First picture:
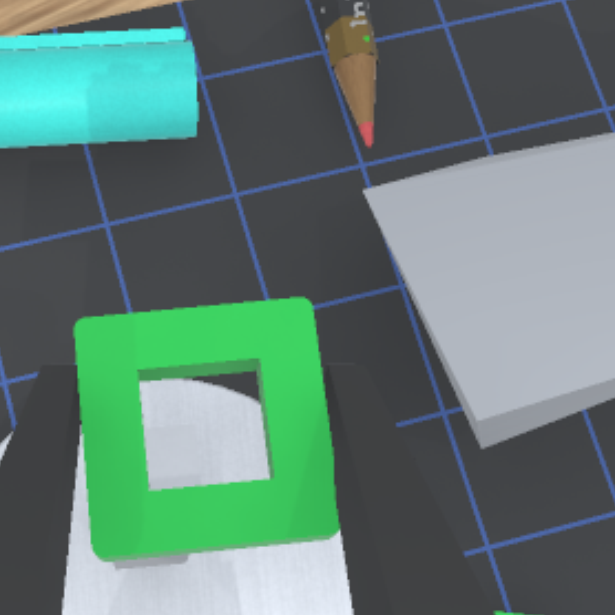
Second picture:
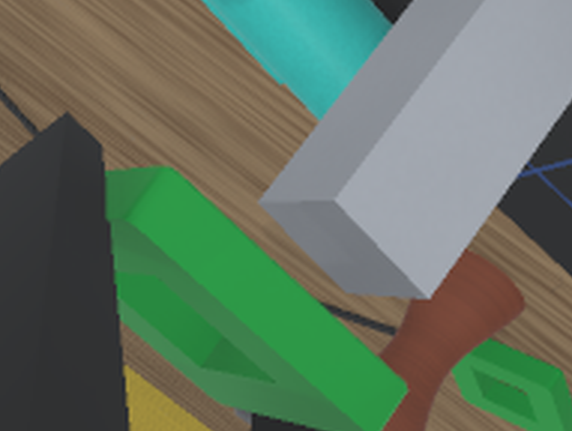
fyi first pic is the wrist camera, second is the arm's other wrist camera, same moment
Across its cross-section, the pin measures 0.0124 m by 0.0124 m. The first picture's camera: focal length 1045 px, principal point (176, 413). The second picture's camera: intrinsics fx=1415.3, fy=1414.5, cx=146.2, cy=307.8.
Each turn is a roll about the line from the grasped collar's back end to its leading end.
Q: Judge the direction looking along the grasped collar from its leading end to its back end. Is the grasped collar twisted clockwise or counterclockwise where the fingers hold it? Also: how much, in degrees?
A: Clockwise, 6°
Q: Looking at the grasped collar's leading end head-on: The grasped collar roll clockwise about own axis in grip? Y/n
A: Yes
